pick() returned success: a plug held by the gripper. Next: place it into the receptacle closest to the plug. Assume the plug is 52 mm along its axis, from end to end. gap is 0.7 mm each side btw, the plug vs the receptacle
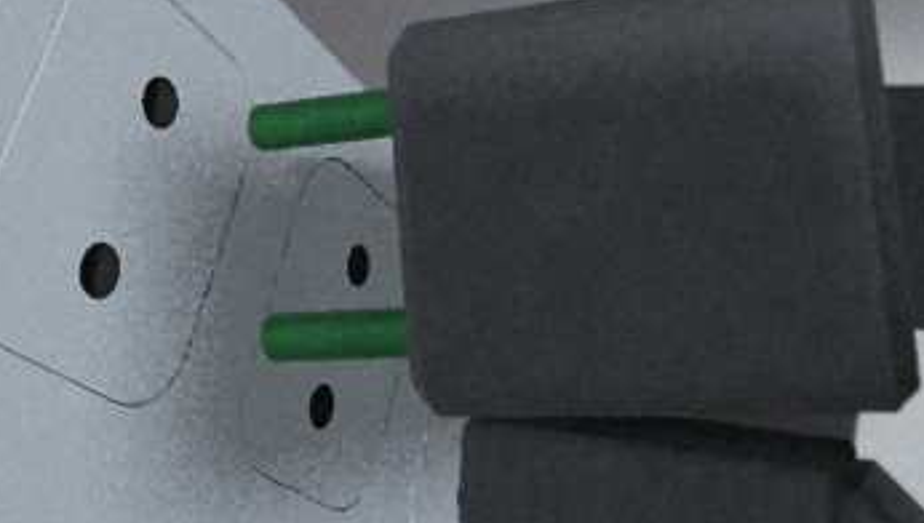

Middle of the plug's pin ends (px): x=262, y=232
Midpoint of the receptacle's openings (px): x=131, y=183
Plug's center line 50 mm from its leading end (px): x=865, y=183
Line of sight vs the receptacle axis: 46°
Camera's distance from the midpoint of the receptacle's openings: 11.9 cm
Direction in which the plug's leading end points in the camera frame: [-0.91, 0.11, 0.40]
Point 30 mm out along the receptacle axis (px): x=384, y=185
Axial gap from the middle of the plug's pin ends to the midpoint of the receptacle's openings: 18.2 mm
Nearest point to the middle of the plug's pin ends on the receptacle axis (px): x=275, y=184
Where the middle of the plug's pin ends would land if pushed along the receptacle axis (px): x=116, y=227
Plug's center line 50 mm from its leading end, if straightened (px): x=859, y=252
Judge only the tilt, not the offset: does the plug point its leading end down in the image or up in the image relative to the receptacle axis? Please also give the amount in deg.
Down, 6°
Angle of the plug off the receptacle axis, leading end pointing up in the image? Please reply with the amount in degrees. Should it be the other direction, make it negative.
-6
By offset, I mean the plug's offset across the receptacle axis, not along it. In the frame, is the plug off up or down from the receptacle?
down
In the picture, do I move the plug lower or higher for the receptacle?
Move it higher in the picture.
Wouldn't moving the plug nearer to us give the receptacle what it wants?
No
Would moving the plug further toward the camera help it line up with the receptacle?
No
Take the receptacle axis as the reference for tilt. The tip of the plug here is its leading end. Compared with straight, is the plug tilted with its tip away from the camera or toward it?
It's tilted with its tip toward the camera.
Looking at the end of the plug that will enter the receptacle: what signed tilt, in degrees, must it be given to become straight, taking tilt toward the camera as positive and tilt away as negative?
-10°
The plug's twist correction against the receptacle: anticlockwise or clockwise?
The twist correction is clockwise.
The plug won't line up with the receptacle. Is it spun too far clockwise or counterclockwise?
It's spun 25° too far counterclockwise.
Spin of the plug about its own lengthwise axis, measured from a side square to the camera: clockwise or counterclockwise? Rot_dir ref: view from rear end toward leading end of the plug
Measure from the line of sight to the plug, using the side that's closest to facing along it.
Clockwise
